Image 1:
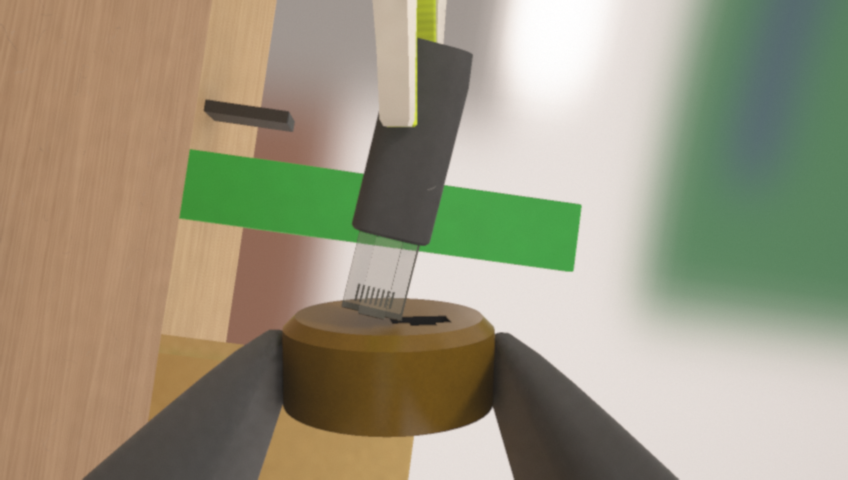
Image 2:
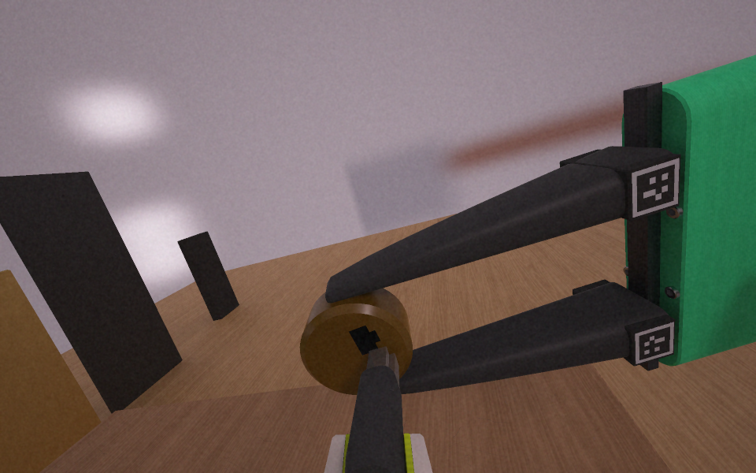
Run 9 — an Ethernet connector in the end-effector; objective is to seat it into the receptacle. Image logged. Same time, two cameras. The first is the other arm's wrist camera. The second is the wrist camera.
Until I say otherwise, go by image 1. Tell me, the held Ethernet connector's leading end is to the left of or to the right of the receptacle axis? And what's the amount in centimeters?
Left, 0.94 cm

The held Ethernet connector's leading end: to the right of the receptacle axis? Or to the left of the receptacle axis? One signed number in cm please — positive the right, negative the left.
-0.94

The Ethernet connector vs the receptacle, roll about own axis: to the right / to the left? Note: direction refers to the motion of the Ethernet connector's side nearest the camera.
Left

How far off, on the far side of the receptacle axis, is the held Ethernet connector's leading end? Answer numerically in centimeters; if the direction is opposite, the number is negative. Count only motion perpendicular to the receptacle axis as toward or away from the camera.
-0.42

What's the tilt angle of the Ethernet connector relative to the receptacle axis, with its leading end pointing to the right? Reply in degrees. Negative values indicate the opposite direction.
-13

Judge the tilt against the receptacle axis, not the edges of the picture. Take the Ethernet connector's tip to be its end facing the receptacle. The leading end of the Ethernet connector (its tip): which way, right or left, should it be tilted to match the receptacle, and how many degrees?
Right, 13°
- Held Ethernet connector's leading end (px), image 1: (371, 310)
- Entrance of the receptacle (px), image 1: (419, 319)
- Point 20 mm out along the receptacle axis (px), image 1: (420, 219)
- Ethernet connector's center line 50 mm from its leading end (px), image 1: (434, 53)
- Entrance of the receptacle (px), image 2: (363, 340)
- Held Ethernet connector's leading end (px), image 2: (382, 362)
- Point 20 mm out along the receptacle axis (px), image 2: (361, 383)
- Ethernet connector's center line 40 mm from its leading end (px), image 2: (376, 450)
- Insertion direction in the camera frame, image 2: [0.00, -0.36, 0.93]
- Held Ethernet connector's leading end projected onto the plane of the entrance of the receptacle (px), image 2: (382, 357)
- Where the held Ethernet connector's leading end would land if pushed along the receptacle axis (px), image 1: (371, 323)
